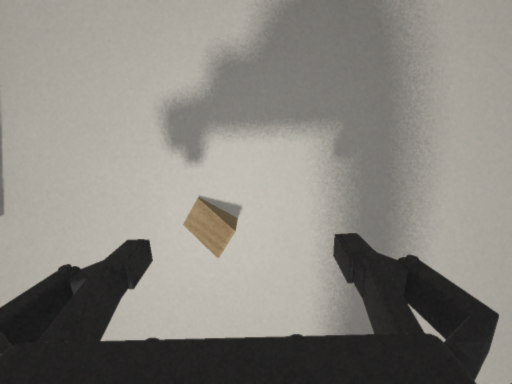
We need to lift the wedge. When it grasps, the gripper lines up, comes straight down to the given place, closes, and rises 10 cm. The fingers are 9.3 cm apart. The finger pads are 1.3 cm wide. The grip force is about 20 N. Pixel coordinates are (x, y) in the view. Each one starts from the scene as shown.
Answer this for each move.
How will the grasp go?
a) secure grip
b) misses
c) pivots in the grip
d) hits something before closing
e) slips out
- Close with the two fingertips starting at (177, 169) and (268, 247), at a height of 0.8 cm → e
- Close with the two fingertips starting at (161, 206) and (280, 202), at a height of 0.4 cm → e
